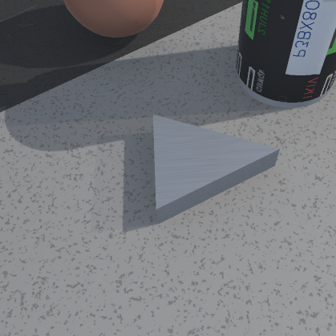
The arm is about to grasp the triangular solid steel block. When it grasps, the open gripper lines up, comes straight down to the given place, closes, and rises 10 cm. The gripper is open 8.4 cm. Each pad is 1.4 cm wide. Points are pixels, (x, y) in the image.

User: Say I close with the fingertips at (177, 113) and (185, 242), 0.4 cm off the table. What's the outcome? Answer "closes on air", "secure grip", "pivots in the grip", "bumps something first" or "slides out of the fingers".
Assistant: secure grip
